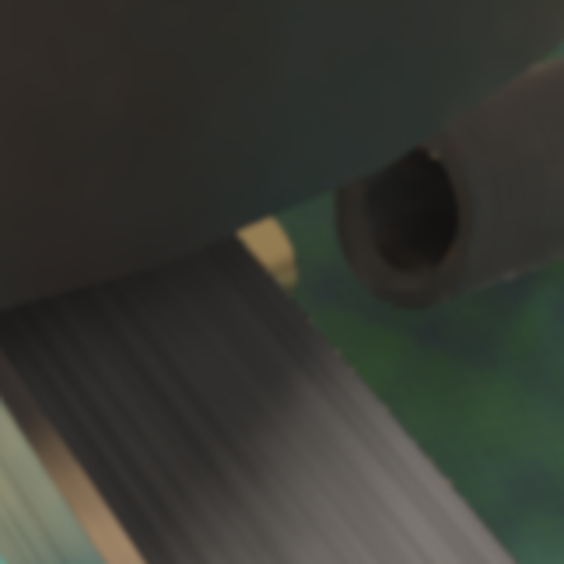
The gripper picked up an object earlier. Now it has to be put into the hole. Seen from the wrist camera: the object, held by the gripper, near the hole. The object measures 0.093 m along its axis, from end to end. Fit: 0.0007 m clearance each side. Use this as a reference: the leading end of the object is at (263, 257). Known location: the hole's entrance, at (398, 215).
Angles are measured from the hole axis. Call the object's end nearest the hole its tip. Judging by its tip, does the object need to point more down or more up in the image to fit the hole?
down
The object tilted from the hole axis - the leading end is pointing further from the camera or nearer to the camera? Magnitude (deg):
Further, 3°
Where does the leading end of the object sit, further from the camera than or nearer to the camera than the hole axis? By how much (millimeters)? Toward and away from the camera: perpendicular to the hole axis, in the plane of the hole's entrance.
Further, 4.1 mm
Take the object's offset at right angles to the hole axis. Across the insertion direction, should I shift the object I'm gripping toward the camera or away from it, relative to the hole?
I should shift it toward the camera.
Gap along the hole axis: 11.6 mm
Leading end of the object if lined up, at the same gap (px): (292, 252)
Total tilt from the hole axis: 7°
